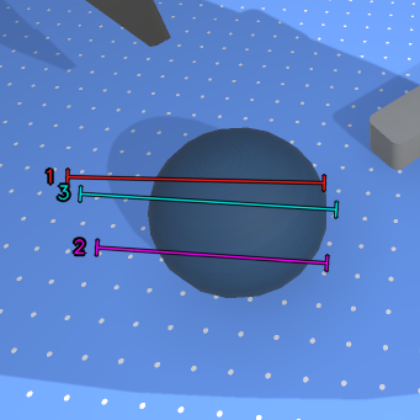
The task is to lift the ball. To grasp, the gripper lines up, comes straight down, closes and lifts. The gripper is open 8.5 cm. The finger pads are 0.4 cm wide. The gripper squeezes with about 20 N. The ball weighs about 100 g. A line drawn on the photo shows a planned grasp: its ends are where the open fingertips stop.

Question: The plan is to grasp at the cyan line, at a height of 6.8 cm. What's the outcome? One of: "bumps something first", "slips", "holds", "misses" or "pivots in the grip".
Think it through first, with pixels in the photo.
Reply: Open fingertips: [80, 193] and [336, 209]
Way in: clear.
Between the pads: nothing. They close 0.3 cm short of it.
Answer: misses
